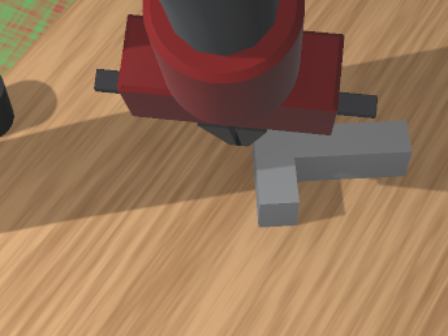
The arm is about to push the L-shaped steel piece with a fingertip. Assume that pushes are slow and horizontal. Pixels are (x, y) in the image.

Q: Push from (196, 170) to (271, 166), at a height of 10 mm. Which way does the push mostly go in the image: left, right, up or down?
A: right

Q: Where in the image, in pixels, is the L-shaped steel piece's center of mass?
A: (317, 162)

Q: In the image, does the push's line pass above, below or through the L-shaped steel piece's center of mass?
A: Through it

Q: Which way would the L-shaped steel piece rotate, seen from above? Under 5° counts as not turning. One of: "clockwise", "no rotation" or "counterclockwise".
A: no rotation
